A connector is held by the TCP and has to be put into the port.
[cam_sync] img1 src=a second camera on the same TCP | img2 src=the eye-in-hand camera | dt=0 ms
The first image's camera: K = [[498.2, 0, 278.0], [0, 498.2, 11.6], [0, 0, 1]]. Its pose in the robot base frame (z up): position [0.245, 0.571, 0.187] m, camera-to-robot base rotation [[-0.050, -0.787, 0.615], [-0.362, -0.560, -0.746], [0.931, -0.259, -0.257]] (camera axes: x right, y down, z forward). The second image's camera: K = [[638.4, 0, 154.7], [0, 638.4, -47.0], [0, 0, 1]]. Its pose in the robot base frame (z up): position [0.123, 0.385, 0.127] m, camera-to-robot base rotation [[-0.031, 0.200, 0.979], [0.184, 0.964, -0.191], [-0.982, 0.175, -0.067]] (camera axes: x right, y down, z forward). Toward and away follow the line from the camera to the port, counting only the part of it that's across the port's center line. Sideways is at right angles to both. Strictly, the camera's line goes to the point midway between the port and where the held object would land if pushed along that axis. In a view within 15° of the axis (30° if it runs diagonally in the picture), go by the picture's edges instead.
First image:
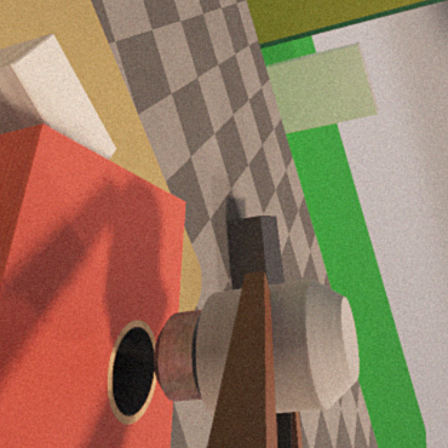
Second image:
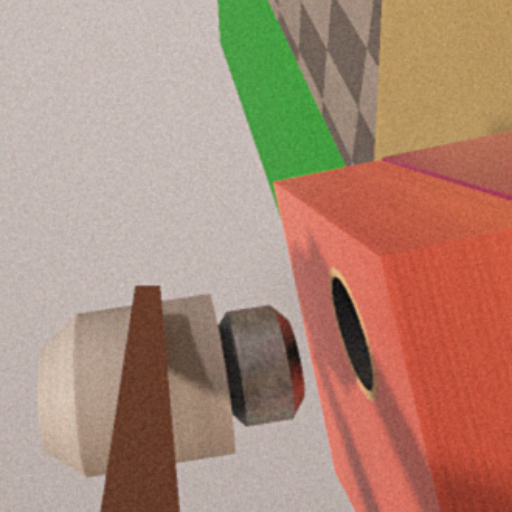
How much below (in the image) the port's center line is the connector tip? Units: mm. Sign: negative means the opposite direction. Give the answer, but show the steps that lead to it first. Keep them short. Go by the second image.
Leading end at (294, 357), port at (351, 331)
Gap along the axis ≈ 11.1 mm
Pushed straight in, it lands at (351, 344)
Its miss has a component of 13.1 px down in the image
Scale that way ≈ 6.38 px/mm
Offset = 13.1 / 6.38 = 2.1 mm
=> 2.1

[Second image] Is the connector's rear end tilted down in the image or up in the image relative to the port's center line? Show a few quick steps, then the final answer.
Leading end at (294, 357)
30 mm back along its center line: (136, 382)
If it were straight, that would be at (137, 392)
The difference has a component of 10.6 px up in the image
At about 6.49 px/mm, that's 10.6 / 6.49 = 1.6 mm
Its rear end leans asin(1.6 / 30) = 3° that way, so its leading end points down in the image
=> up
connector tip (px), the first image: (166, 356)
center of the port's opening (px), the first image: (134, 369)
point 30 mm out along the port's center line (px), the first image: (240, 360)
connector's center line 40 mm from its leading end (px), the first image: (321, 340)
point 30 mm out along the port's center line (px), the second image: (194, 366)
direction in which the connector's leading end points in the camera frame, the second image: [0.99, -0.12, 0.05]
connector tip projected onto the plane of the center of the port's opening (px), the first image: (128, 359)

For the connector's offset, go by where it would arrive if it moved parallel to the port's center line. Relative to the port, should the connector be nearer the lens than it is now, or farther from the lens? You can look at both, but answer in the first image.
Farther

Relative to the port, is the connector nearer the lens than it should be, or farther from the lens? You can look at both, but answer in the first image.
Nearer
